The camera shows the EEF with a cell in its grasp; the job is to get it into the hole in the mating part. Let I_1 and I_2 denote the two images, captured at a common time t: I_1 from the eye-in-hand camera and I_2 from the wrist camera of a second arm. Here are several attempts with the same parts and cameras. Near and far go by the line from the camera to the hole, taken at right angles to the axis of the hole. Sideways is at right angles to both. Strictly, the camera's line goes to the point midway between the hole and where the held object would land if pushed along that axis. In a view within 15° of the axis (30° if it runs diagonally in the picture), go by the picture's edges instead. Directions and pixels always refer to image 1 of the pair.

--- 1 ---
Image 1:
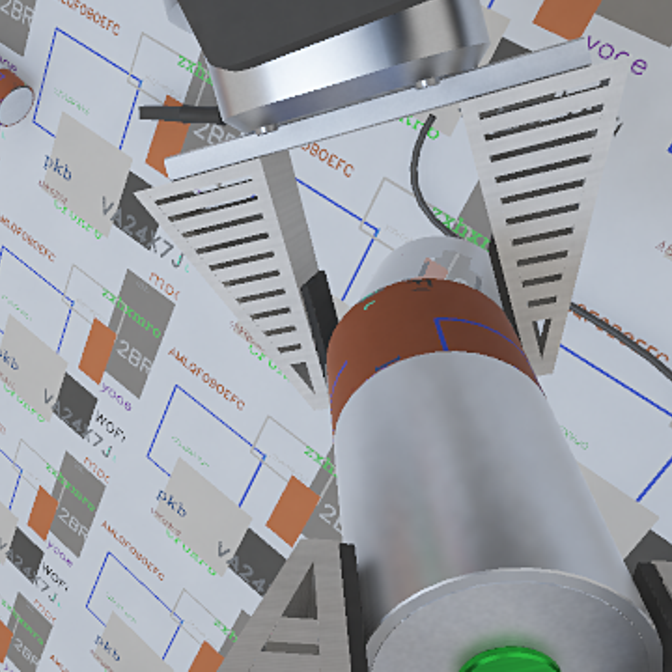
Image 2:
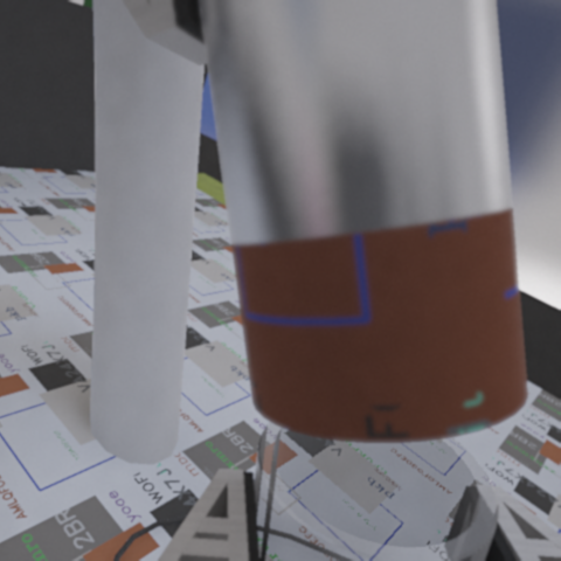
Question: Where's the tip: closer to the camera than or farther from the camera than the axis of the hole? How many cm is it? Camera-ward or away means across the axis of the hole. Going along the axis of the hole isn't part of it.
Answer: Closer, 1.60 cm
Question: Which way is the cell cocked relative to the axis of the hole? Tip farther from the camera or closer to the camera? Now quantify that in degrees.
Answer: Closer, 9°
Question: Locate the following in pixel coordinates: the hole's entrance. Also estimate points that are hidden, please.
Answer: (418, 386)
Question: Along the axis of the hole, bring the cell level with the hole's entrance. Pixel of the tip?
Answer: (433, 315)
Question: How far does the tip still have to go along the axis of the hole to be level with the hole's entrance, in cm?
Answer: 2.47 cm

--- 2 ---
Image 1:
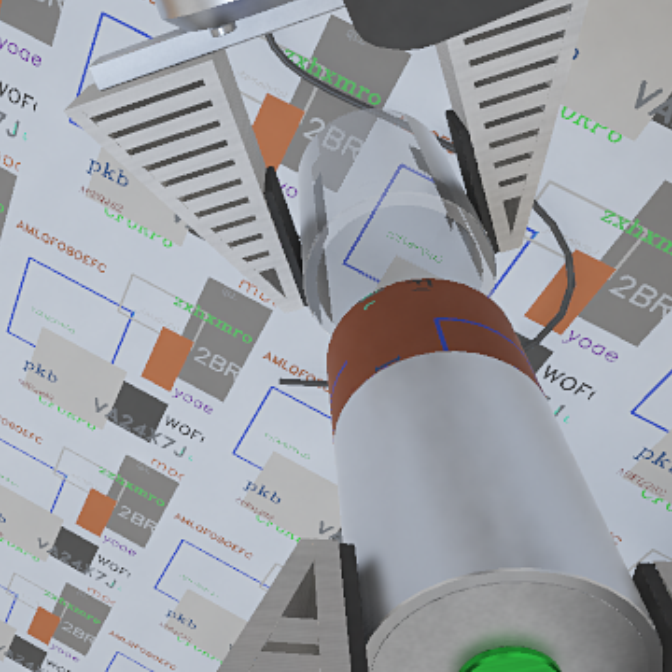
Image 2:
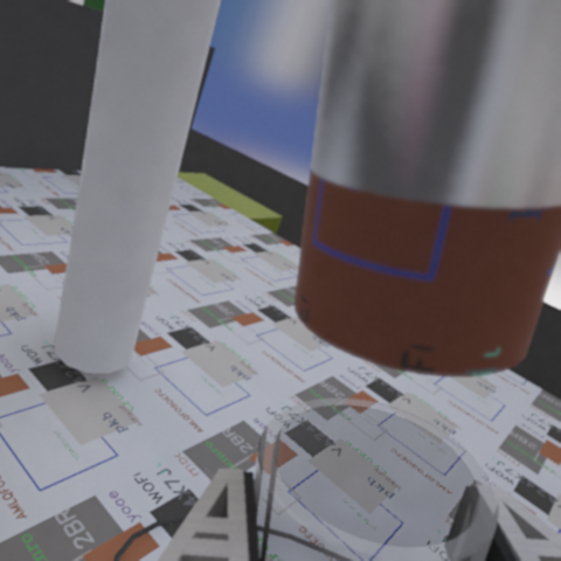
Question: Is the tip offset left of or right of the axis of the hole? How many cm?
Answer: 0.00 cm
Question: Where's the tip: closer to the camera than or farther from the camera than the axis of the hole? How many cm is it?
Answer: 0.00 cm
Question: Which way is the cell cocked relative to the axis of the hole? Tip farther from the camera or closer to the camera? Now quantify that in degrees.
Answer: 0°
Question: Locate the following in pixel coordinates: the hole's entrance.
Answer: (399, 280)
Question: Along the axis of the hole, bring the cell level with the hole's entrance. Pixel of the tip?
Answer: (399, 280)
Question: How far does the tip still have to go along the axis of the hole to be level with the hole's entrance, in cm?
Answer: 2.84 cm

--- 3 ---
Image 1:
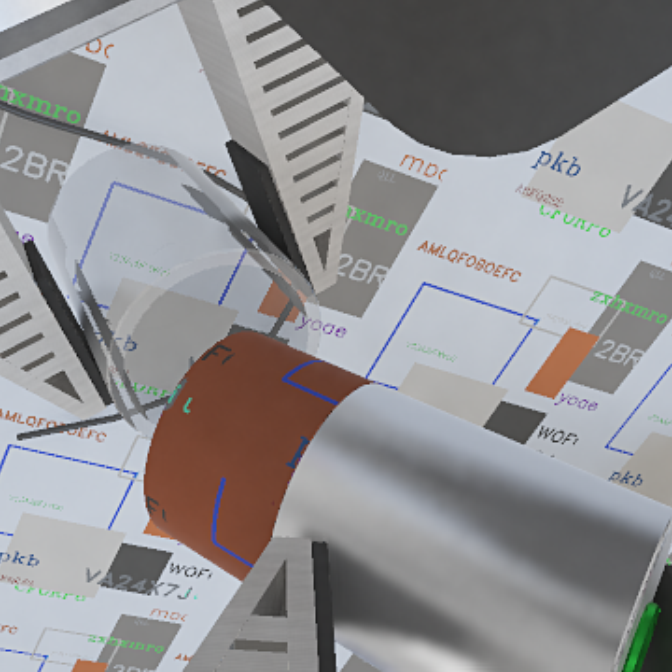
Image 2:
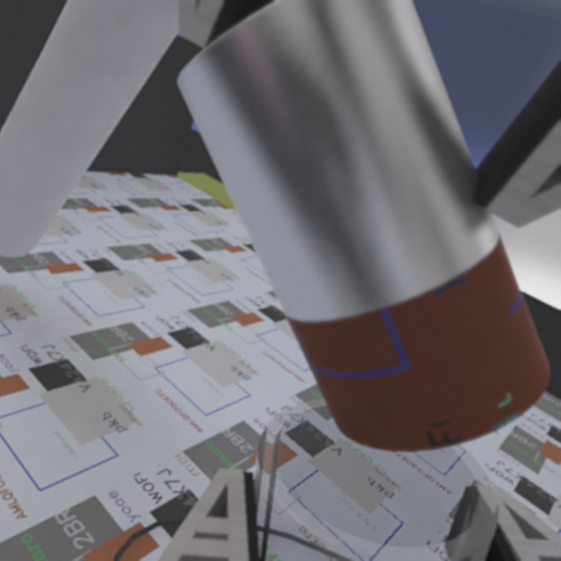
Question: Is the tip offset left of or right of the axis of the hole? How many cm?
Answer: Left, 0.71 cm
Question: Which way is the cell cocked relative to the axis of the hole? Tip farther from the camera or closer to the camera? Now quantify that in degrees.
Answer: Closer, 14°
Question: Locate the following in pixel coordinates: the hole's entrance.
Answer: (219, 353)
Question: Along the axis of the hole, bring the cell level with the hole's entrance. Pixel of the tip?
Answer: (183, 374)
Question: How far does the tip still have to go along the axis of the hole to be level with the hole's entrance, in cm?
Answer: 1.60 cm

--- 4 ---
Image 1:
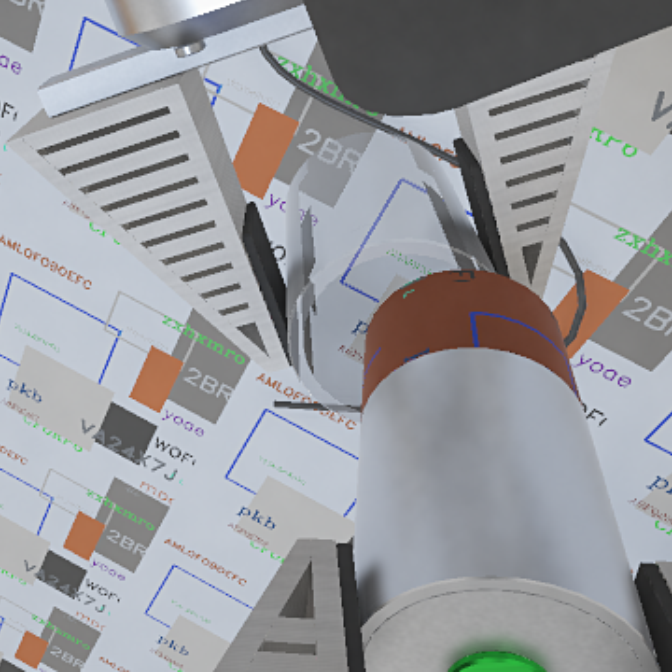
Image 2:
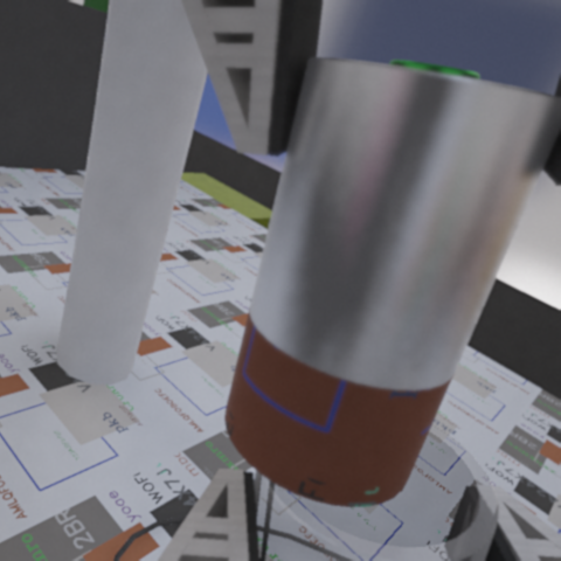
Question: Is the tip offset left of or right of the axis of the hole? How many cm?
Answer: Right, 0.96 cm
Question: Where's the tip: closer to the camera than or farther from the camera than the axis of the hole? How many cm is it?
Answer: Farther, 0.36 cm
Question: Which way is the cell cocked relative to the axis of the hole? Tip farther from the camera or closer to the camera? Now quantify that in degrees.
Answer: 0°
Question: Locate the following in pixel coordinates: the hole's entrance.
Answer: (399, 339)
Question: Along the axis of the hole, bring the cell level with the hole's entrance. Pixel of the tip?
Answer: (458, 342)
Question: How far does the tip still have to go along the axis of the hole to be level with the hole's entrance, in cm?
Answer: 0.23 cm

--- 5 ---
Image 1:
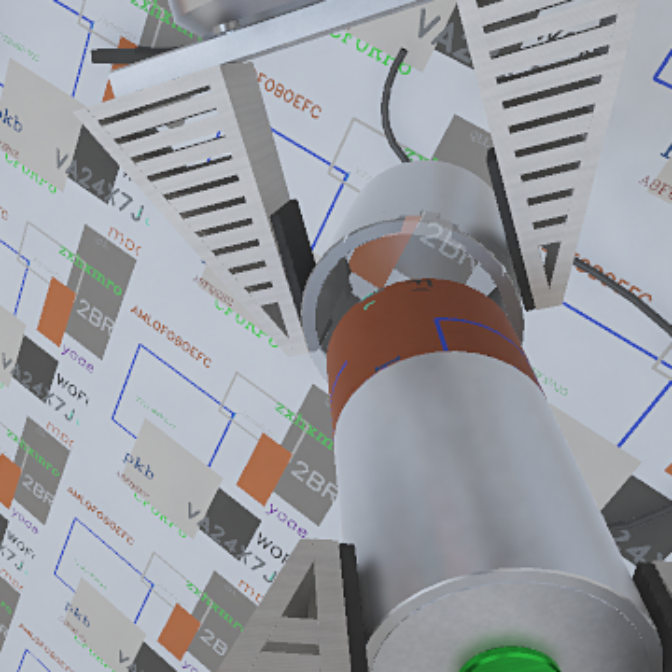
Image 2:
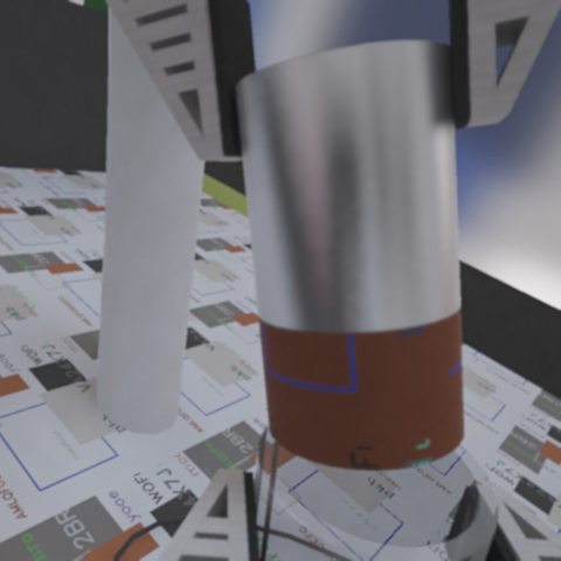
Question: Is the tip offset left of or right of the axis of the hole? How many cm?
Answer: Right, 0.32 cm
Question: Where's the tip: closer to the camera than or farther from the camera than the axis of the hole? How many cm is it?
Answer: Farther, 0.41 cm
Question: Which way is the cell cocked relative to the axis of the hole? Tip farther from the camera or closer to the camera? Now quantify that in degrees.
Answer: Closer, 9°
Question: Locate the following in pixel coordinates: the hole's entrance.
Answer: (408, 325)
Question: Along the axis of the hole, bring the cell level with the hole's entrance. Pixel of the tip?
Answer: (422, 349)
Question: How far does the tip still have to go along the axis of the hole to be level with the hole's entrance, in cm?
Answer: 0.45 cm

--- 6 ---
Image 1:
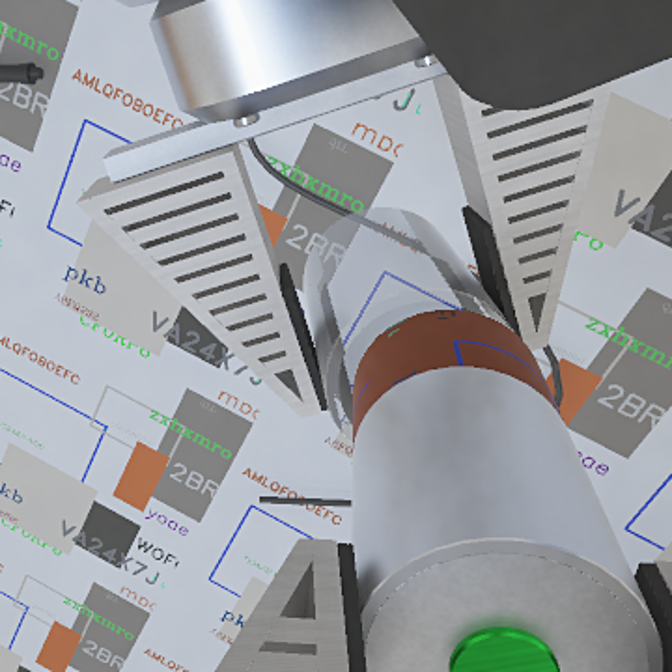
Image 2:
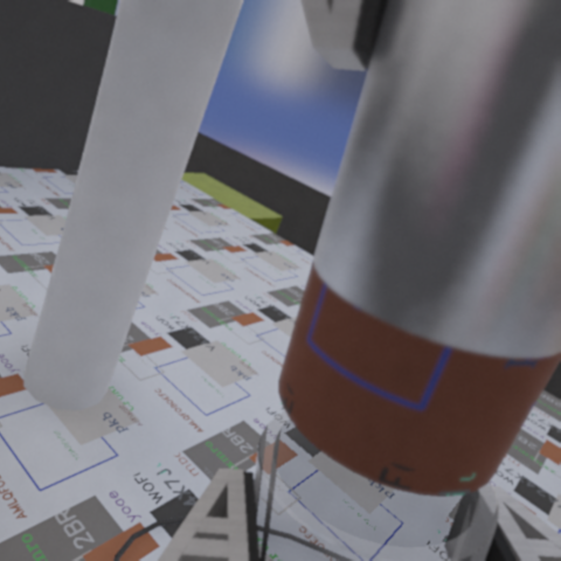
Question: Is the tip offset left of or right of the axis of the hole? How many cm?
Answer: Right, 0.27 cm
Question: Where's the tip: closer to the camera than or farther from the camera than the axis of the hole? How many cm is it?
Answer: Closer, 0.45 cm
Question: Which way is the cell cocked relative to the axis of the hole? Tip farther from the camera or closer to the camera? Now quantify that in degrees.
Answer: Farther, 4°
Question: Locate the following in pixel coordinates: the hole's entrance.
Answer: (424, 381)
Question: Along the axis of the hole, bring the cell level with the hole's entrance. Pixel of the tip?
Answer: (428, 357)
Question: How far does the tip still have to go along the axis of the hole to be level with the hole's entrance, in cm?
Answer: 1.45 cm
